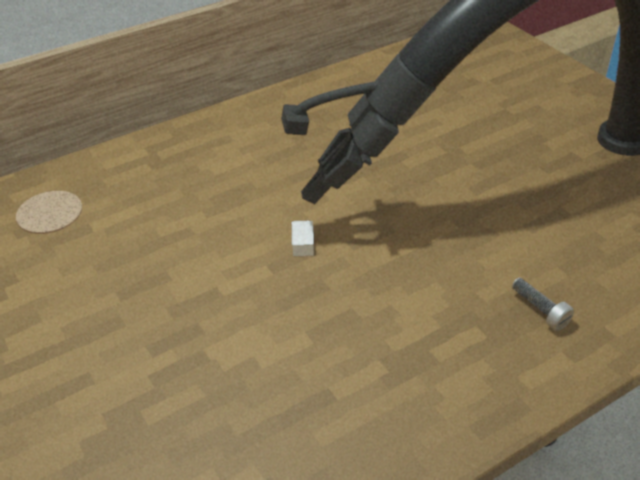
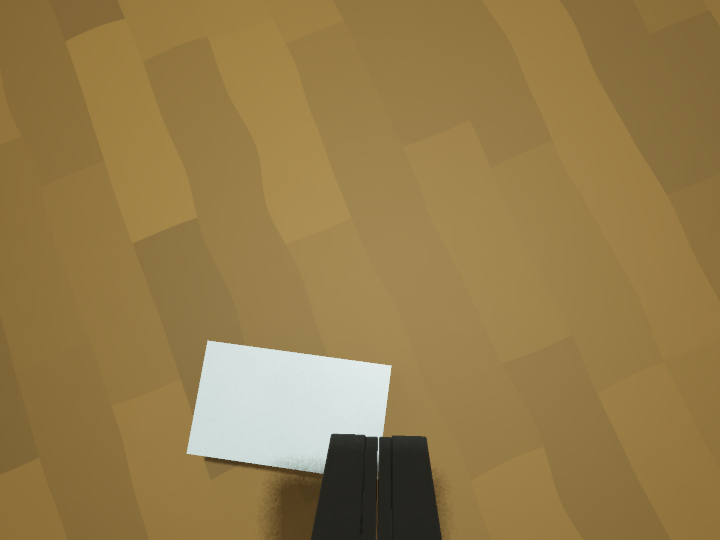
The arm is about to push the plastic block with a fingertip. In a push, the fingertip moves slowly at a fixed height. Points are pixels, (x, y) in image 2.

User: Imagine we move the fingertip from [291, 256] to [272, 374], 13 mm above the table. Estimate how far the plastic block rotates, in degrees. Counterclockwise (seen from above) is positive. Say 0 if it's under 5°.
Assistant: 6
